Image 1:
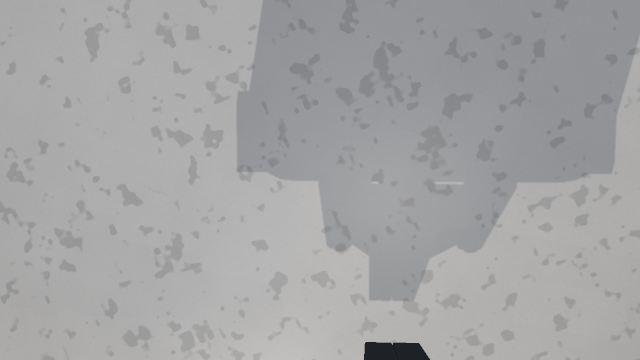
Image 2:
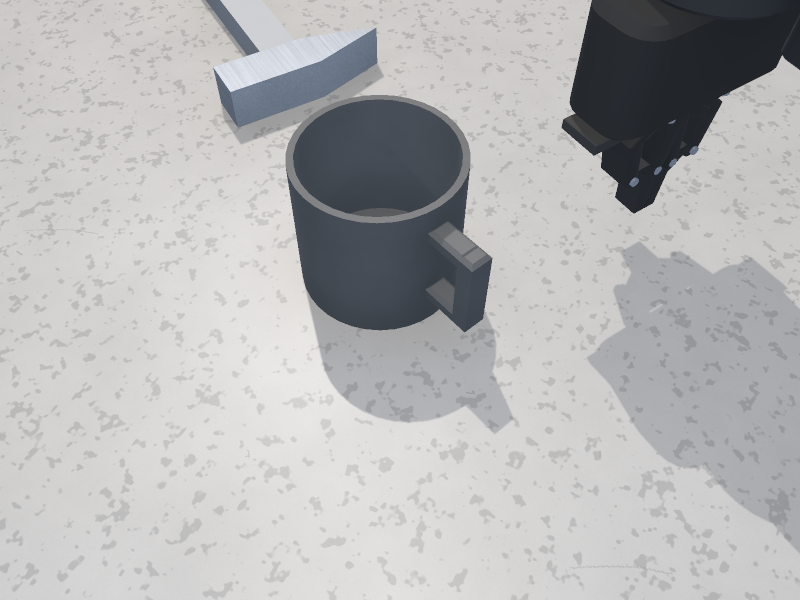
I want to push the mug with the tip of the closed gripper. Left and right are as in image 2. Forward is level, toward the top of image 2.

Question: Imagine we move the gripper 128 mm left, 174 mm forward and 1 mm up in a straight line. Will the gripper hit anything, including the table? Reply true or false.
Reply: false
